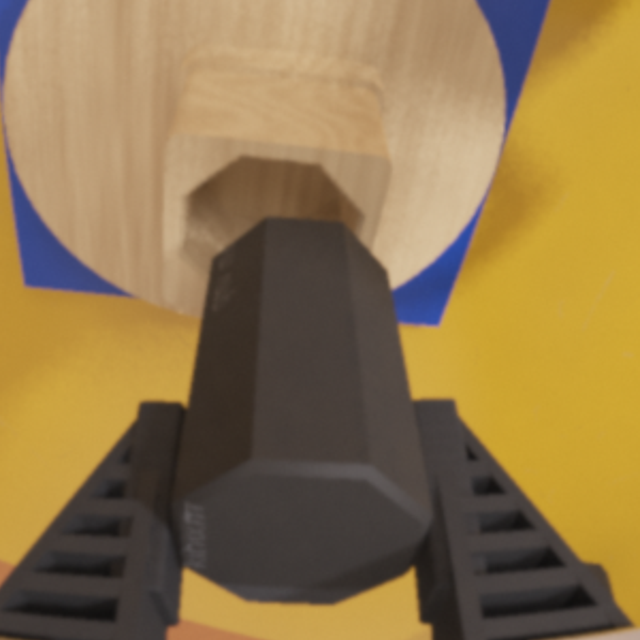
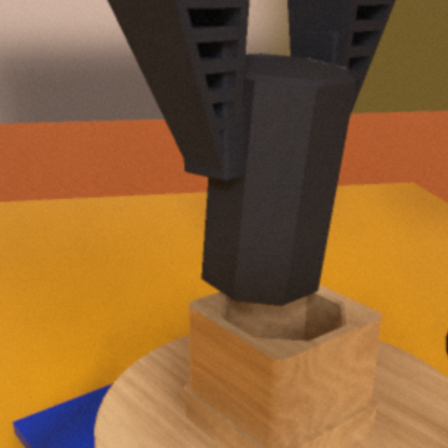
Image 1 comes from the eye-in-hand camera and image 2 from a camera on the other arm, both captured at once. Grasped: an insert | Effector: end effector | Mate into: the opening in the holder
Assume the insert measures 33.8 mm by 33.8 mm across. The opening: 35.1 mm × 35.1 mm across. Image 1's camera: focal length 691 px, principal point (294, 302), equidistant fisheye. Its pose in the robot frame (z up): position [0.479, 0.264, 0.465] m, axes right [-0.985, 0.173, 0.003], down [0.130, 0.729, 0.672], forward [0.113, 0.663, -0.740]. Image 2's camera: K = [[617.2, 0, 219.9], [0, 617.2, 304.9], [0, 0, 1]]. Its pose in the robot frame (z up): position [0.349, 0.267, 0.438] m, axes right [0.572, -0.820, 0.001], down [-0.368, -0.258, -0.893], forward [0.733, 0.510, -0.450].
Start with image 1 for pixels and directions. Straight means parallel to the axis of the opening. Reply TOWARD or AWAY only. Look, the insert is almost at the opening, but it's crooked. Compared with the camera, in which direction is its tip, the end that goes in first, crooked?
AWAY
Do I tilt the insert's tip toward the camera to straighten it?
Yes.
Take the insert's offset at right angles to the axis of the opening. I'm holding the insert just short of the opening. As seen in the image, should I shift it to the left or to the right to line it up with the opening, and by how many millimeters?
To the left, 6 mm
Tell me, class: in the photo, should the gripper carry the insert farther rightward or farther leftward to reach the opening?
It should carry it farther leftward.
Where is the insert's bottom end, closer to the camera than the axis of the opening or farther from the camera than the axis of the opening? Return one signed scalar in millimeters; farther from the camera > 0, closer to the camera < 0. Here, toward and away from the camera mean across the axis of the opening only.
5
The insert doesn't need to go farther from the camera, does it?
No, it doesn't.
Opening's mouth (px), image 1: (269, 236)
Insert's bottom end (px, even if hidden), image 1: (297, 290)
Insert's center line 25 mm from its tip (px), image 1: (298, 375)
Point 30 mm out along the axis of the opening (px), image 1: (265, 340)
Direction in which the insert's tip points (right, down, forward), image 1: [0.00, -0.59, 0.81]
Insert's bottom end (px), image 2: (259, 277)
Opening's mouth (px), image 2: (283, 309)
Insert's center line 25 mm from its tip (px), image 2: (269, 197)
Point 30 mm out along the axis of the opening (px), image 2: (288, 215)
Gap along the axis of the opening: 11 mm
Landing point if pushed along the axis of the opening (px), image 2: (258, 309)
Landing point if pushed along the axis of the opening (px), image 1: (297, 255)
